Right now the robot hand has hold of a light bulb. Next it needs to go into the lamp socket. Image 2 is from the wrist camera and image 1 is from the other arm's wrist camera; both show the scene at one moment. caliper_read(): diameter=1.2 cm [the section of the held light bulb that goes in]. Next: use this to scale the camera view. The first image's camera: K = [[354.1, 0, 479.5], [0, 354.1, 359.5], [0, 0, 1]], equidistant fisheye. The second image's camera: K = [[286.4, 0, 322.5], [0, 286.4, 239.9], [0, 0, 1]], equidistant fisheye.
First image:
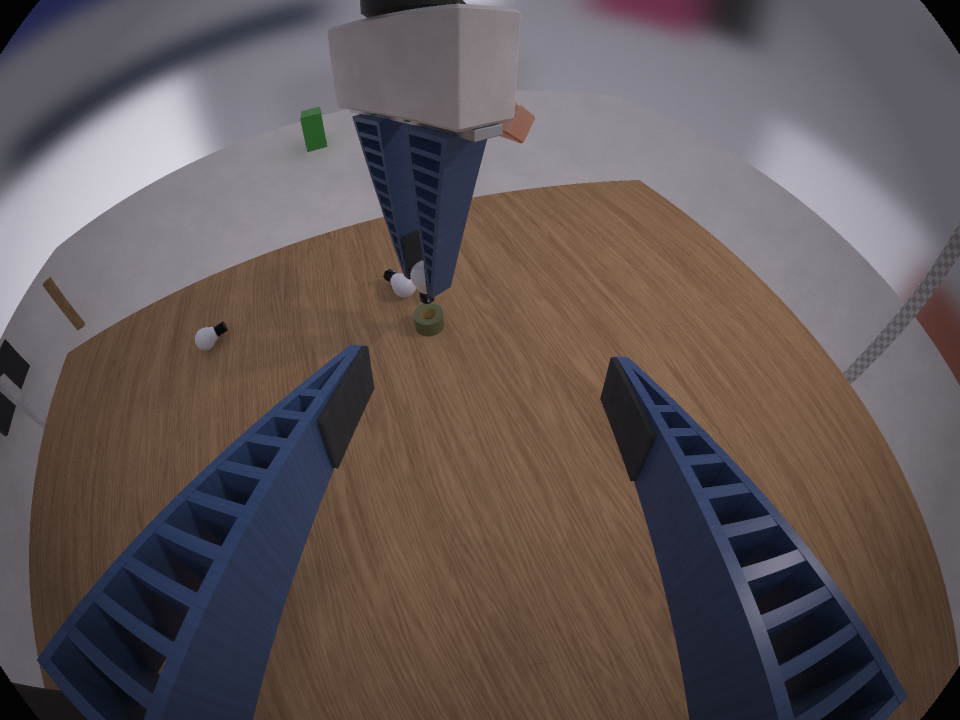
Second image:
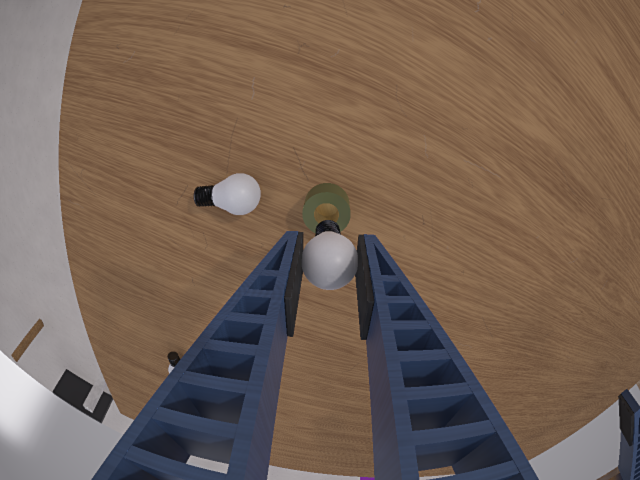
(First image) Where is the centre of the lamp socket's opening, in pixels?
(428, 313)
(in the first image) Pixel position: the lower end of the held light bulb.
(427, 299)
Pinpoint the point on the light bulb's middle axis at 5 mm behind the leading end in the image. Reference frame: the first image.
(426, 294)
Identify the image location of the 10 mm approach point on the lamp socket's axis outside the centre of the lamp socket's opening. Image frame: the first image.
(427, 305)
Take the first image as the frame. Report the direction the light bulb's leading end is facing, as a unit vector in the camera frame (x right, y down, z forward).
[-0.07, 0.57, 0.82]
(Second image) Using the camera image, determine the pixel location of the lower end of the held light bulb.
(327, 230)
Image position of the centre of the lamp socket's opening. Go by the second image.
(326, 214)
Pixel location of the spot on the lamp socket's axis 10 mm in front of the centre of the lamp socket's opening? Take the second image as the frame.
(325, 223)
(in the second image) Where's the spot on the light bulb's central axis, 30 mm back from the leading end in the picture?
(330, 267)
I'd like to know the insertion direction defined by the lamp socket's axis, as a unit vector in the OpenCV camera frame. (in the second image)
[0.04, -0.51, 0.86]
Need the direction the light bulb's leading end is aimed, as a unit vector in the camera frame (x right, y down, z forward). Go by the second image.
[-0.02, -0.50, 0.86]
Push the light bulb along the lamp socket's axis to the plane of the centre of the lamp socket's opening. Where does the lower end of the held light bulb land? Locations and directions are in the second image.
(328, 214)
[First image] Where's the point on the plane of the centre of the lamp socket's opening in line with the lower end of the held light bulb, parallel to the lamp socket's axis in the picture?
(429, 314)
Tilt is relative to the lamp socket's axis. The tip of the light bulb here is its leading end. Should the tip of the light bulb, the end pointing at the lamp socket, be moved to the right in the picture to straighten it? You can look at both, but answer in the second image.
Yes
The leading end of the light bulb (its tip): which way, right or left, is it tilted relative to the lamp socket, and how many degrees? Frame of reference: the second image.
Left, 3°
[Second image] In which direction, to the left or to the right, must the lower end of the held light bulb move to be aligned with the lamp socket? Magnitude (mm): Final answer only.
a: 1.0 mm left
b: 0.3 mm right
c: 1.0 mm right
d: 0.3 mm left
a
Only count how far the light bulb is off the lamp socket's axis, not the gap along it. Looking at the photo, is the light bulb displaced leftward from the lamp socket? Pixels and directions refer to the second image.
No
